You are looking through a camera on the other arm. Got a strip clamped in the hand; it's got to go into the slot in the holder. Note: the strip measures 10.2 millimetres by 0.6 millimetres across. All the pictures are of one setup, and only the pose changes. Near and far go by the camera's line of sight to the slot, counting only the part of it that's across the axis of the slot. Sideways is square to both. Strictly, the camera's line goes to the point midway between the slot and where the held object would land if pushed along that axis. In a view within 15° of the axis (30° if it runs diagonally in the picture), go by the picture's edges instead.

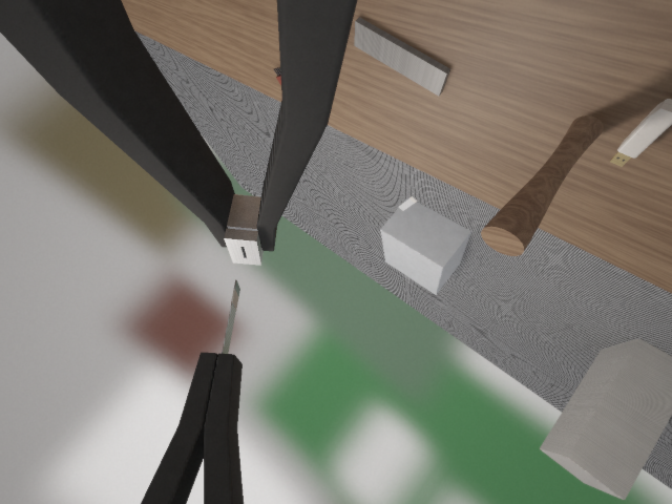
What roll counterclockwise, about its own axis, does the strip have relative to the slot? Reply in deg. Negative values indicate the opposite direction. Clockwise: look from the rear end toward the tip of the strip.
0.0

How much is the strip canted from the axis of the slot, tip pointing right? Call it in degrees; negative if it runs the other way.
0.0

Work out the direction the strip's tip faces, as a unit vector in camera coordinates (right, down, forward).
[0.05, -0.89, 0.45]

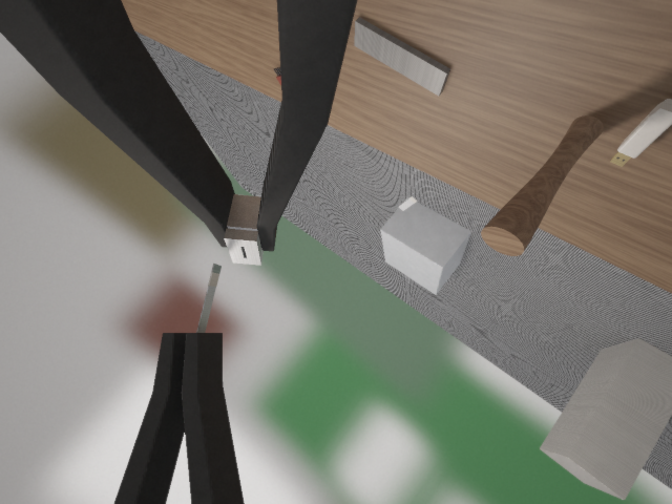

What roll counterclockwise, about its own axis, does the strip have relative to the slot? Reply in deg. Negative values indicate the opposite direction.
1.9

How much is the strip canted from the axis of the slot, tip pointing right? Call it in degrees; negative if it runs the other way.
1.9

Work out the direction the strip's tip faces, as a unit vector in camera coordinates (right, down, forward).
[0.20, -0.97, 0.11]

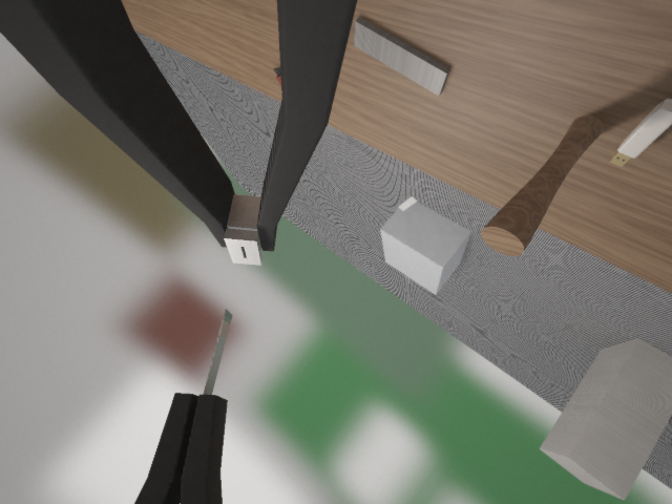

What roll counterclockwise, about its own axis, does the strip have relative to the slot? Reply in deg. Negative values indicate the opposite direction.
2.1

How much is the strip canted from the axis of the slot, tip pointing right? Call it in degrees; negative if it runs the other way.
3.5

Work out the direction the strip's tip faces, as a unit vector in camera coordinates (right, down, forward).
[0.14, -0.92, 0.37]

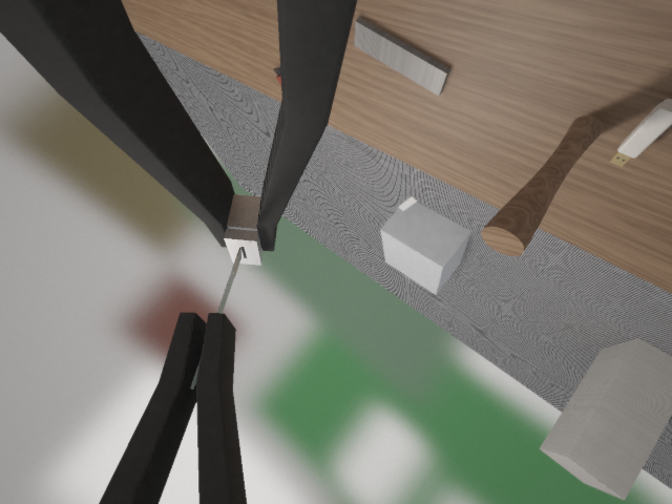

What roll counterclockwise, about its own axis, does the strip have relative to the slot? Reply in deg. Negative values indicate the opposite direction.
-6.8

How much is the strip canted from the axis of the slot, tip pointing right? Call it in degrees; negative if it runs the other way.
7.3

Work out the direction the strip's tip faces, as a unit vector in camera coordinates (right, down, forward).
[0.18, -0.88, 0.44]

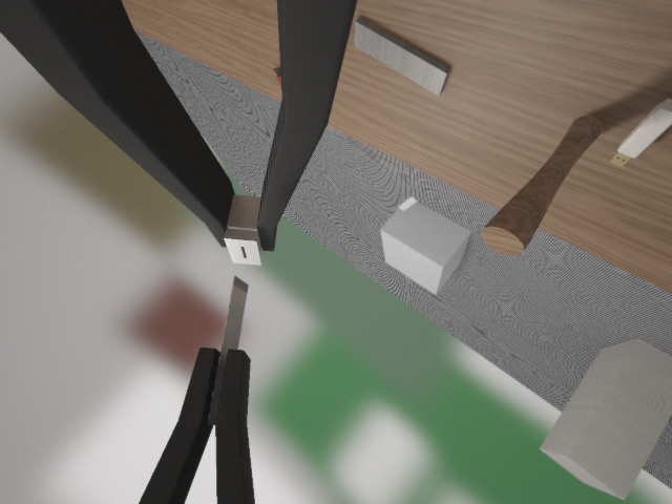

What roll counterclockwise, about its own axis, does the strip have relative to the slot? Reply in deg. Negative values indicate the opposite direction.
25.1

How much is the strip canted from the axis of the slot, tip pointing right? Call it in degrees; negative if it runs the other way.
-0.5

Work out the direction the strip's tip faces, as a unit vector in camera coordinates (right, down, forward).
[0.04, -0.90, 0.43]

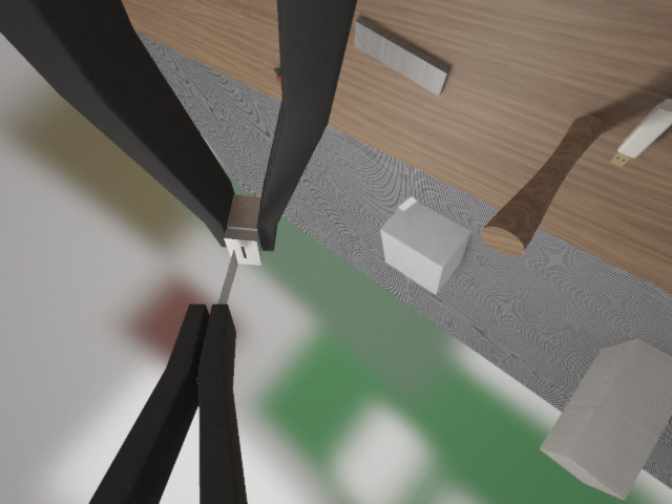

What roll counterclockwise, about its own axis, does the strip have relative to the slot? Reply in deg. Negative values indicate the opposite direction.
1.7

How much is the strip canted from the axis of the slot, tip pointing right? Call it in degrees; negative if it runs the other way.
3.4

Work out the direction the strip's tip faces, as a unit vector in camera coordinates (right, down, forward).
[0.05, -0.80, 0.60]

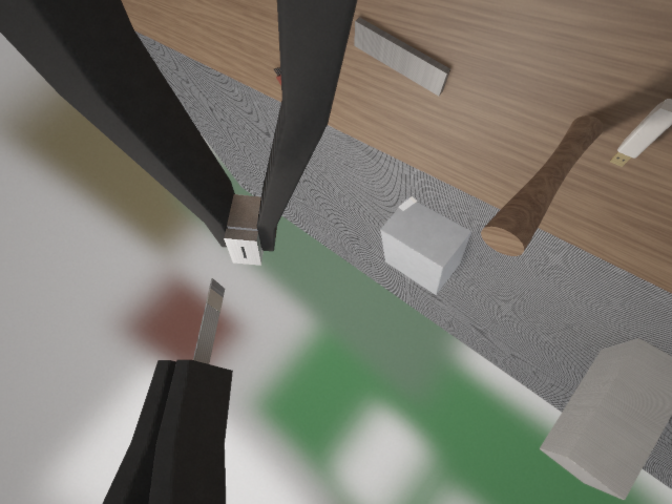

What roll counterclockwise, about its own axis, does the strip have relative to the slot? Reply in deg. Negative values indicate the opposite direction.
15.9

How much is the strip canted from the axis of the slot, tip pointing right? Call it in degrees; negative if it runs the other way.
0.0

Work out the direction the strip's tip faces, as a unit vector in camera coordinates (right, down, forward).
[0.05, -0.89, 0.45]

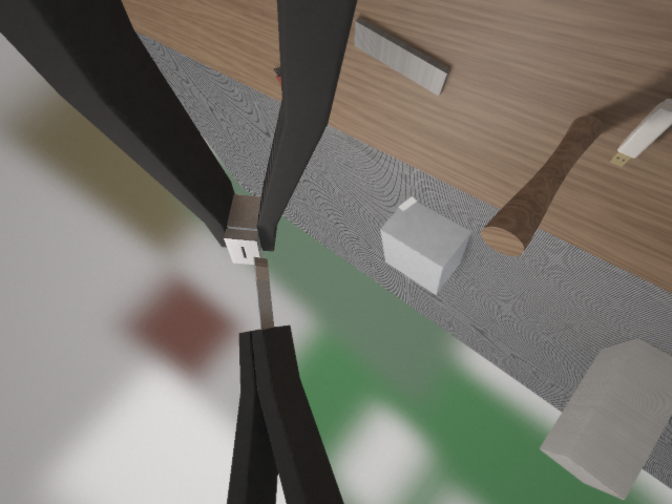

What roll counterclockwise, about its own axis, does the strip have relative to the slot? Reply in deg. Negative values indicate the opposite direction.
28.9

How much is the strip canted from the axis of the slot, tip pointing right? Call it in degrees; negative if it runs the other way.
-14.9

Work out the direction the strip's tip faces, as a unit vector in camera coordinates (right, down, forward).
[-0.13, -0.98, 0.14]
